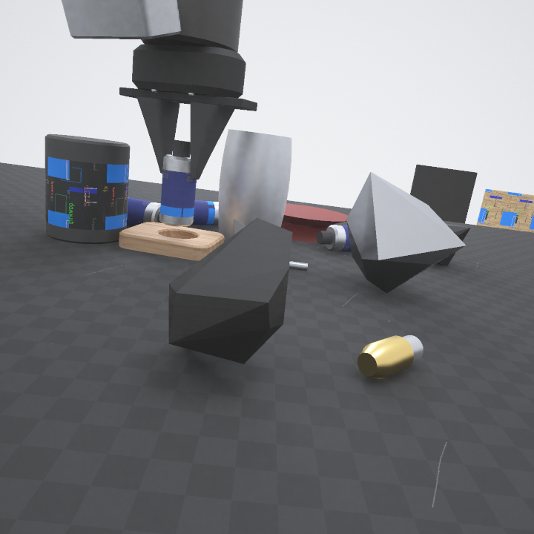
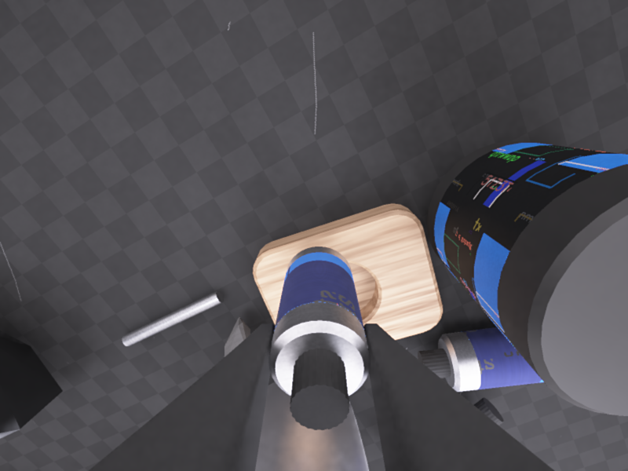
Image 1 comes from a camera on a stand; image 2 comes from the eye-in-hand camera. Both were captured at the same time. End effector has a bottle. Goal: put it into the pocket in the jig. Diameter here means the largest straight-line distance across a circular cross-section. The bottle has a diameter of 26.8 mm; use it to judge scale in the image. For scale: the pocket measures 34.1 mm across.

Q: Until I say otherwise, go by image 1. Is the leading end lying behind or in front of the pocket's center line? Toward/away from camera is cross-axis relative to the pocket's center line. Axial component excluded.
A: in front
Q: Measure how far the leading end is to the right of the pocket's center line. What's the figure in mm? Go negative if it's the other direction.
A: -2.6
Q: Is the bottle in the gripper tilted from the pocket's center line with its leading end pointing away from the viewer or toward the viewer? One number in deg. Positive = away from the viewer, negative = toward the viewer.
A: 0
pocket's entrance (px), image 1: (178, 233)
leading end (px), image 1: (176, 223)
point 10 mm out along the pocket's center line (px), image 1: (179, 222)
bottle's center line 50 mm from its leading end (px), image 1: (180, 161)
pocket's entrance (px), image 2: (342, 296)
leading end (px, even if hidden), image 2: (318, 274)
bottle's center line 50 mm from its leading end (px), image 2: (319, 359)
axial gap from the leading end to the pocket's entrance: 12.7 mm
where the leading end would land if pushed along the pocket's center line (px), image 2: (318, 262)
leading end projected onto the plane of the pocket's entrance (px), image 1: (175, 238)
